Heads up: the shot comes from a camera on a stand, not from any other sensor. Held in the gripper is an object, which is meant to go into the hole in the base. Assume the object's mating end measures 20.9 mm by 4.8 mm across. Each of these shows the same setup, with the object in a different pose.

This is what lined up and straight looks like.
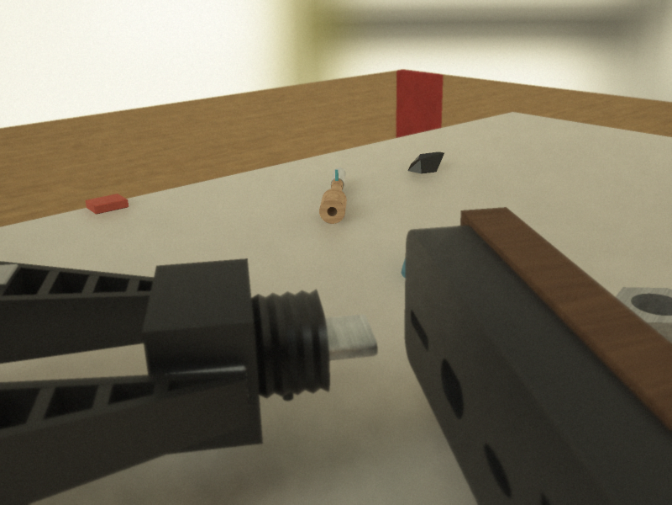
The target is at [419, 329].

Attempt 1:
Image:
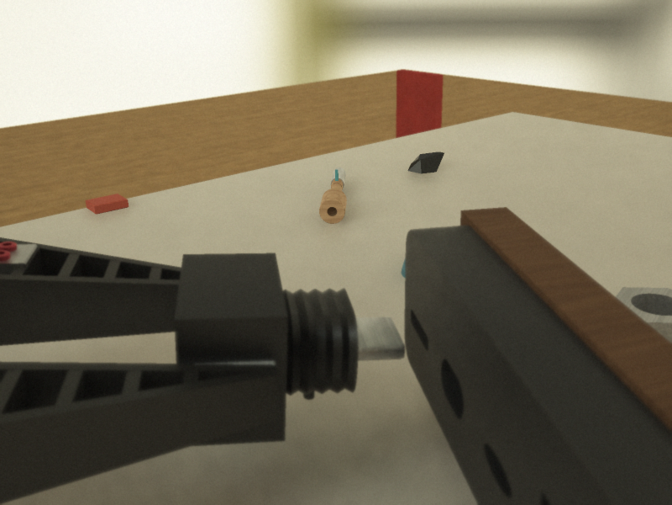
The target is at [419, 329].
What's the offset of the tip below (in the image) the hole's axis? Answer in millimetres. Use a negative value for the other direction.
2
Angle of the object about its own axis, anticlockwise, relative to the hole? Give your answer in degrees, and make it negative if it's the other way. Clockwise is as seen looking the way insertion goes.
0
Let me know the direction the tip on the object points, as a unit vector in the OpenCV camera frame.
[0.99, -0.01, 0.16]

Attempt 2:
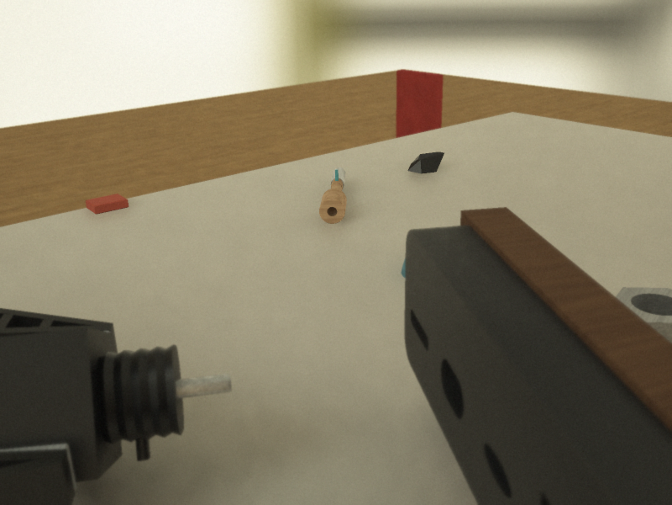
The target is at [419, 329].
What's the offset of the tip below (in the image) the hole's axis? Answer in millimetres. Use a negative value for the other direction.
10
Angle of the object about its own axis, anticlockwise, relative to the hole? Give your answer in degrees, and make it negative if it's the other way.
30
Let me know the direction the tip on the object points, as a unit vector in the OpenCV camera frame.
[0.98, -0.09, 0.17]

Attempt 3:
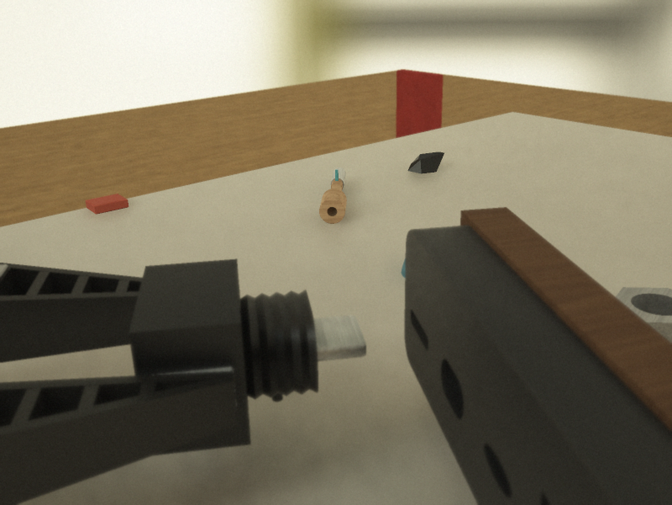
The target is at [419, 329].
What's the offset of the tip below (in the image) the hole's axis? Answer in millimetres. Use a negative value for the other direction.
0
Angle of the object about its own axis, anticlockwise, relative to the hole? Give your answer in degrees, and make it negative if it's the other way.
0
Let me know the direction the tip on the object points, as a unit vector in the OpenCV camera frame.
[0.99, -0.08, 0.13]

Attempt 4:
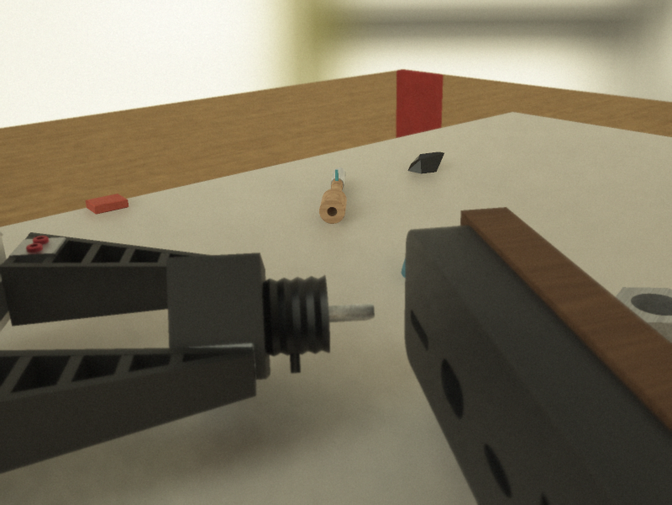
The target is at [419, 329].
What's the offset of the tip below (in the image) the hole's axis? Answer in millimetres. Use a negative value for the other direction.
-7
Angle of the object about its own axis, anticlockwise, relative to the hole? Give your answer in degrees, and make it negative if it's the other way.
30
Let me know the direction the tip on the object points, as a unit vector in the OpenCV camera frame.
[1.00, -0.05, 0.07]

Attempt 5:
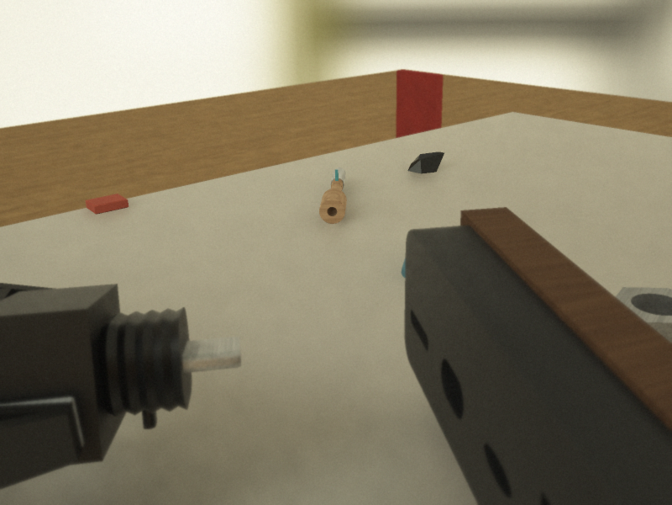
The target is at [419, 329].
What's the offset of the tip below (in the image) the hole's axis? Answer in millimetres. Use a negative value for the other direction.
1
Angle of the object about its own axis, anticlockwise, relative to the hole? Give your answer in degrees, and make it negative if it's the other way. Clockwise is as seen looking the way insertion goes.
16
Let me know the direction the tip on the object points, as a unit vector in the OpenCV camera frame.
[0.99, -0.08, 0.13]

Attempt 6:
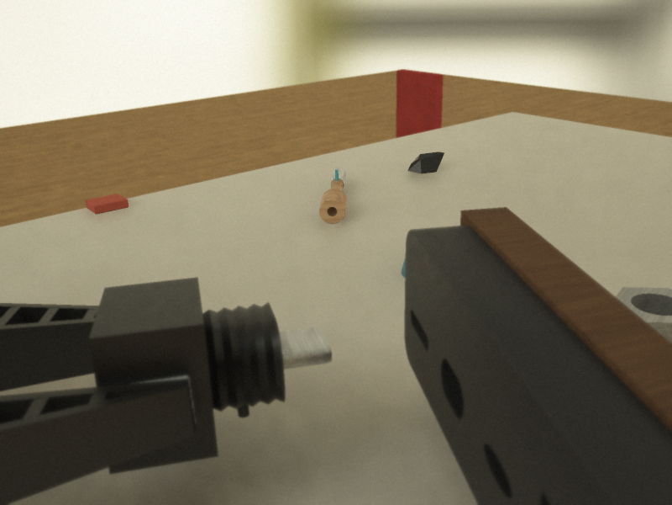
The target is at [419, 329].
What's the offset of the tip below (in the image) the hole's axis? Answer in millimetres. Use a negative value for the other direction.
2
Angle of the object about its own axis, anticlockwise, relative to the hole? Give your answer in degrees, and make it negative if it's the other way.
7
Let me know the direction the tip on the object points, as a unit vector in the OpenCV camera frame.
[0.97, -0.11, 0.20]

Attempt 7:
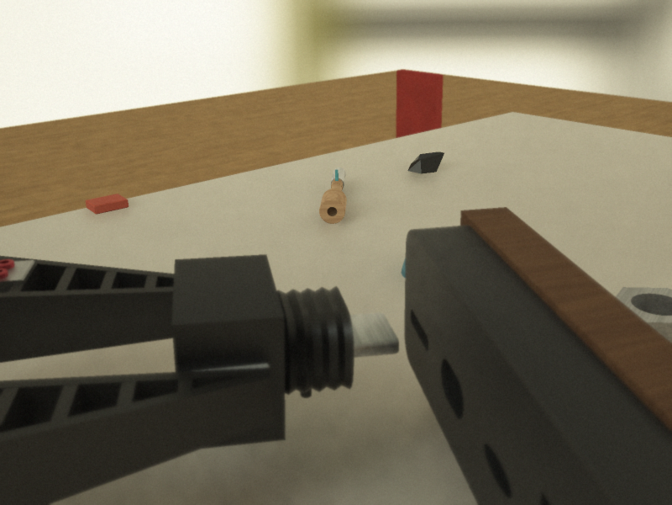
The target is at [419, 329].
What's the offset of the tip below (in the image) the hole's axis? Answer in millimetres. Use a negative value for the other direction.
0
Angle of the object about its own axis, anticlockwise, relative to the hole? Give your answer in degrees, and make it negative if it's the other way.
0
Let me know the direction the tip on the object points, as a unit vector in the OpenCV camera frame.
[0.98, -0.05, 0.19]
